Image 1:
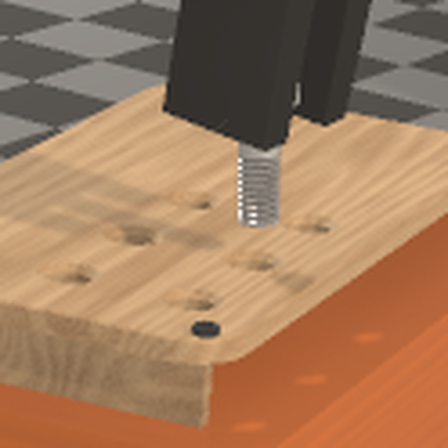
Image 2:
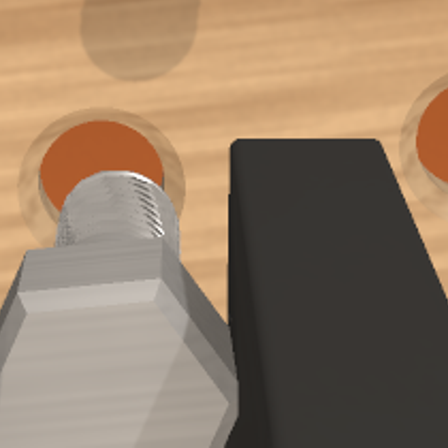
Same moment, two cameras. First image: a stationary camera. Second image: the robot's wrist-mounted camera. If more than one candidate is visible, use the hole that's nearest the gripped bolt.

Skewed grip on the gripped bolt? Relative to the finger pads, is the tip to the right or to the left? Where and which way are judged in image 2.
Right

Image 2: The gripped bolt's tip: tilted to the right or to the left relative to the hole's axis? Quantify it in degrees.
2.0° right

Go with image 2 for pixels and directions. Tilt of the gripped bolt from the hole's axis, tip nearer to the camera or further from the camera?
Further

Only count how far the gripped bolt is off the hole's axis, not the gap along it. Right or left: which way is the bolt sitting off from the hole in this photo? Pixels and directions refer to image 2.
right

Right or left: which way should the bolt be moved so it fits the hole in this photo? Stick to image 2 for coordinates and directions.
left
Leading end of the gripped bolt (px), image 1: [258, 221]
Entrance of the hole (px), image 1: [252, 260]
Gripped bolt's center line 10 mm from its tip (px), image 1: [259, 166]
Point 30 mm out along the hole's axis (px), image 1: [265, 97]
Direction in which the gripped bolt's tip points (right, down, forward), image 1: [-0.02, 1.00, 0.07]
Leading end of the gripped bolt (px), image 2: [118, 228]
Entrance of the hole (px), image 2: [101, 189]
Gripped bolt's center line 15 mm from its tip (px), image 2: [111, 313]
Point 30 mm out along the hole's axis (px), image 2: [99, 394]
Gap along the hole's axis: 7 mm
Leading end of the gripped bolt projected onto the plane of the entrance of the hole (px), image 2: [118, 189]
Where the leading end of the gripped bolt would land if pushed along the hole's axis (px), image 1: [255, 258]

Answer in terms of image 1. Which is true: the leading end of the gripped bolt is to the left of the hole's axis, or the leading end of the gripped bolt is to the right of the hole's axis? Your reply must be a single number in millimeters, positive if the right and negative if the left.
1
